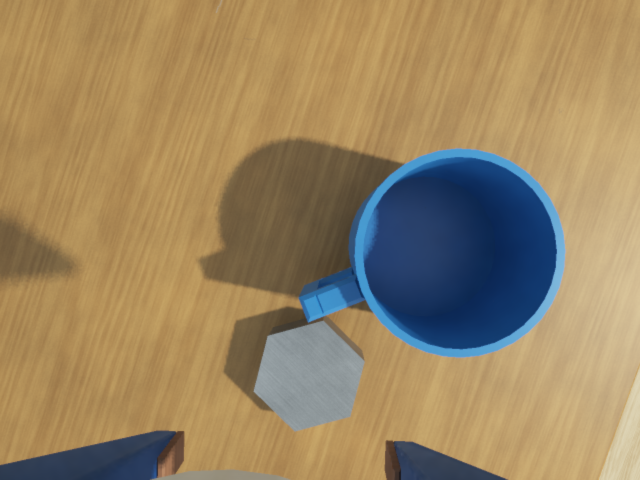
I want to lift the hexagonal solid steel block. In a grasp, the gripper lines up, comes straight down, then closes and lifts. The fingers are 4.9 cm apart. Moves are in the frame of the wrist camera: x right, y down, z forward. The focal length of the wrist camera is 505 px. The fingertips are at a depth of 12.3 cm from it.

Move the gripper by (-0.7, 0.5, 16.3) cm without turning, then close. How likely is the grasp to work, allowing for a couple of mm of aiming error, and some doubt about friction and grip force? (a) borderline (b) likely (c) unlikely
c

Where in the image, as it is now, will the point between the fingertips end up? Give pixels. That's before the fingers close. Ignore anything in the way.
(292, 339)

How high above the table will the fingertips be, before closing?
1.2 cm

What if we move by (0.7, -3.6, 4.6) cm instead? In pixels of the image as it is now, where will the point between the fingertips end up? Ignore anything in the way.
(315, 284)
